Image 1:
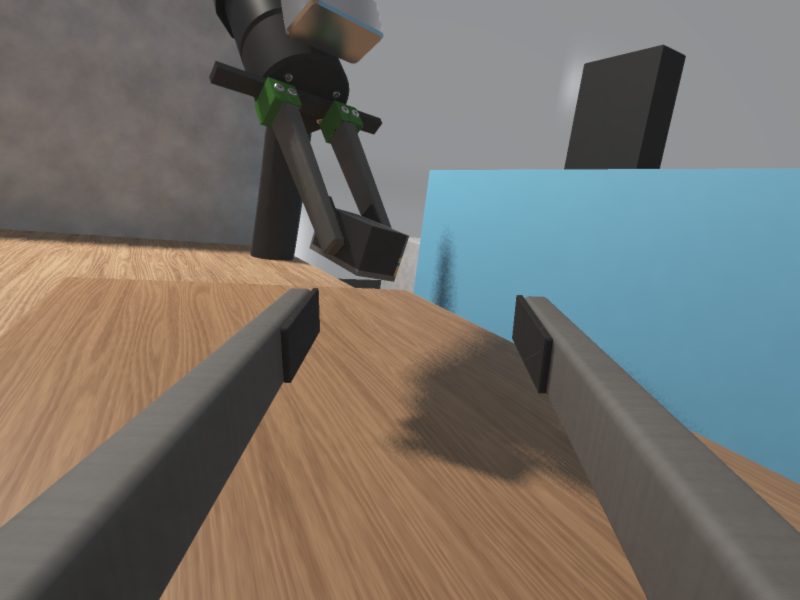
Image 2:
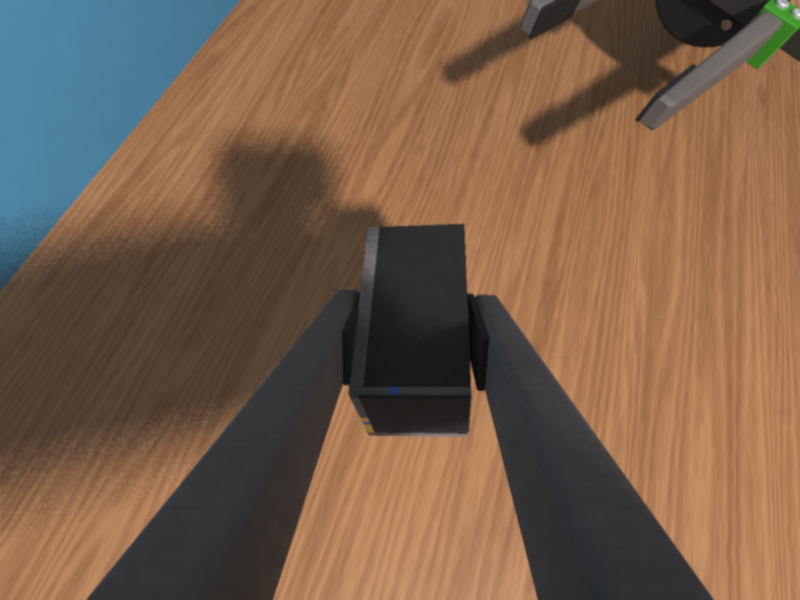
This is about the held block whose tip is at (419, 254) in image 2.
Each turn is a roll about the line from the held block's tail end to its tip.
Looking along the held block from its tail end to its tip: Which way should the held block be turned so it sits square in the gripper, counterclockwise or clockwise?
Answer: clockwise
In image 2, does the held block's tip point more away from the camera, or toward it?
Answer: away
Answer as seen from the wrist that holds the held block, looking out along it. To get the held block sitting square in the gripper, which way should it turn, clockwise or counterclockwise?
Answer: clockwise
